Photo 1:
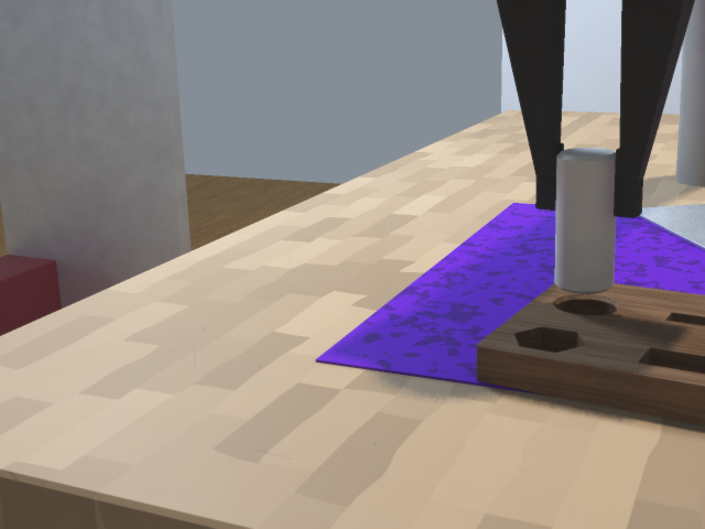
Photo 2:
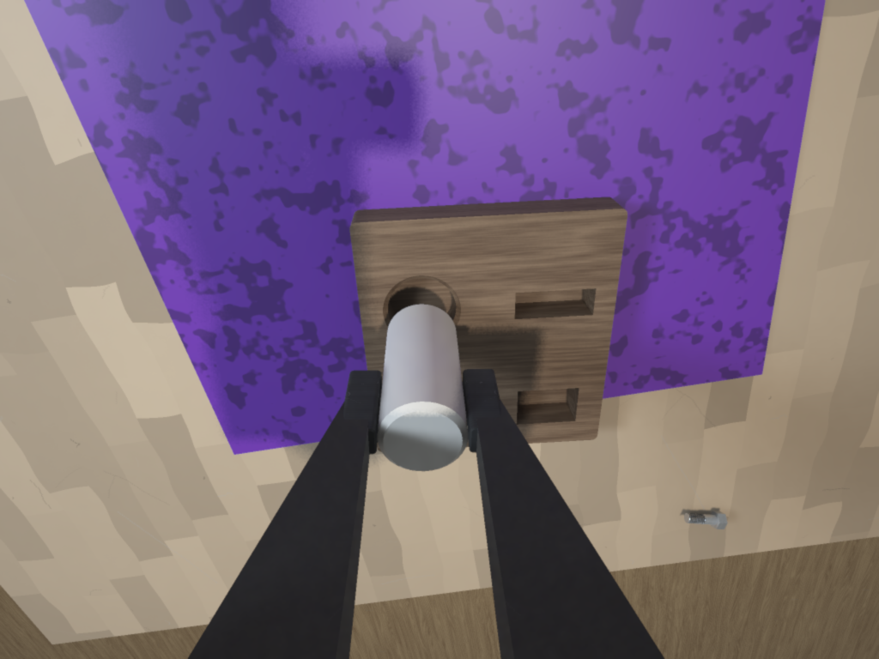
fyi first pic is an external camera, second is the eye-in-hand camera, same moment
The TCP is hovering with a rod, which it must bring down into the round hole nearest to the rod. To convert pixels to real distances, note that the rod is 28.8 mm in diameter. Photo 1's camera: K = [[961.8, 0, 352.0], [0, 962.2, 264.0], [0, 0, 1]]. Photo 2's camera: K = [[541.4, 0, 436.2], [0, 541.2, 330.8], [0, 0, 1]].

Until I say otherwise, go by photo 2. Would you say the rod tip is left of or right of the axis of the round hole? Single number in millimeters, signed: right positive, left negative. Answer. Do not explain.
-0.4

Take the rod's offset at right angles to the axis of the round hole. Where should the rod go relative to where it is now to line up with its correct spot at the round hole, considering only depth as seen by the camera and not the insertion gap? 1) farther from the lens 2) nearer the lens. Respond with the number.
2

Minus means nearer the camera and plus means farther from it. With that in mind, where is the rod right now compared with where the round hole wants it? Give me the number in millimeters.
+4.4 mm

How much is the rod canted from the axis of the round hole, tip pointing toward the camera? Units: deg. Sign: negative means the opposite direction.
1
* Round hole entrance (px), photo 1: (586, 304)
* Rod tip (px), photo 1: (584, 286)
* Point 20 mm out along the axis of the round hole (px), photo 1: (588, 266)
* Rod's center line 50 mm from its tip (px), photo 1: (586, 188)
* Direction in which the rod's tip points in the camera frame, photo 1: [0.04, 0.96, 0.28]
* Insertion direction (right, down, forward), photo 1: [0.03, 0.96, 0.28]
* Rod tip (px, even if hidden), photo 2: (421, 332)
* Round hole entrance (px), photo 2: (422, 311)
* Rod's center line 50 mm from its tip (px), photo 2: (422, 406)
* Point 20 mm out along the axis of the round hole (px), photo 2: (422, 334)
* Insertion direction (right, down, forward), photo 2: [-0.04, -0.49, 0.87]
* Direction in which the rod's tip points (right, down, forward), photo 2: [-0.03, -0.50, 0.86]
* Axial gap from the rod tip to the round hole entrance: 10.7 mm
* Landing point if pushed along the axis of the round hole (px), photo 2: (421, 320)
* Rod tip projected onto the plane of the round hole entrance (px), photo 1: (583, 306)
